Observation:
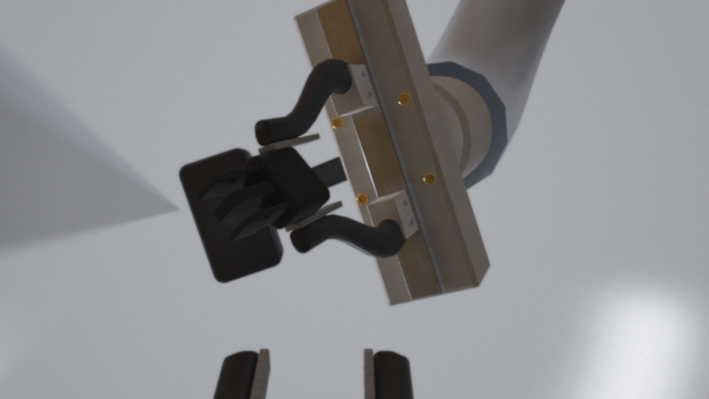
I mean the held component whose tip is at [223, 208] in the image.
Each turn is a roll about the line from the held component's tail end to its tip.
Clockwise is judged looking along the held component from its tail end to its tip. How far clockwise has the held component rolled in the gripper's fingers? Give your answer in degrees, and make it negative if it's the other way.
24
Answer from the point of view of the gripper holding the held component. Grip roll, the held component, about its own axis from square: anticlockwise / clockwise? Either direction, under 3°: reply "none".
clockwise
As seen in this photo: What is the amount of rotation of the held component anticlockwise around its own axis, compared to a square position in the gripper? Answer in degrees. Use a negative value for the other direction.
24
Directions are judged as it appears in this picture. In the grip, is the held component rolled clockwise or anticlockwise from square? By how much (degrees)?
anticlockwise, 24°
